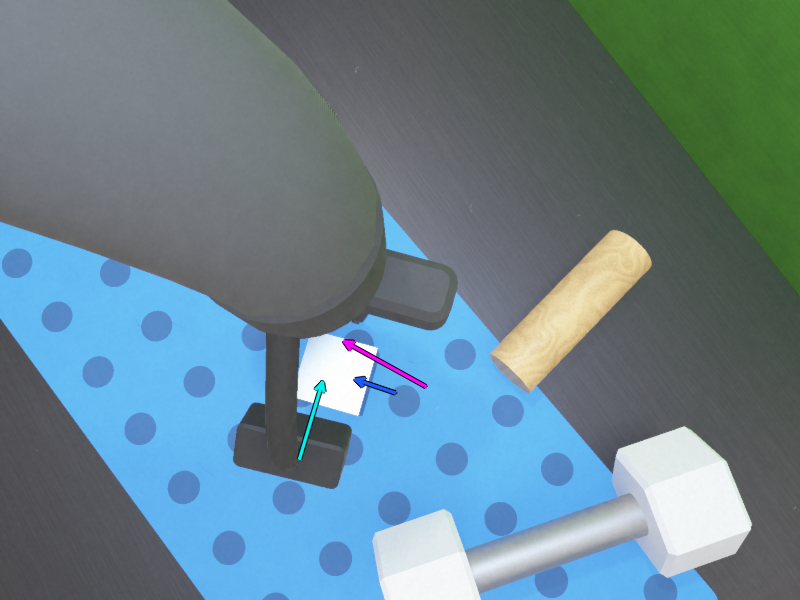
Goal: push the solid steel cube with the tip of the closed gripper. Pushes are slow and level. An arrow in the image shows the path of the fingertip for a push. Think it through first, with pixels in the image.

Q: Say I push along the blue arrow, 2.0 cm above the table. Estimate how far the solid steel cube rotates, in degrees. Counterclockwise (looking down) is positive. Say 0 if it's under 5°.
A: Center of mass: (337, 374)
Path: (394, 392) to (355, 379)
Looking along the push, its line passes 0.1 cm right of the center of mass.
That leaves almost no lever to turn it.
Answer: 0
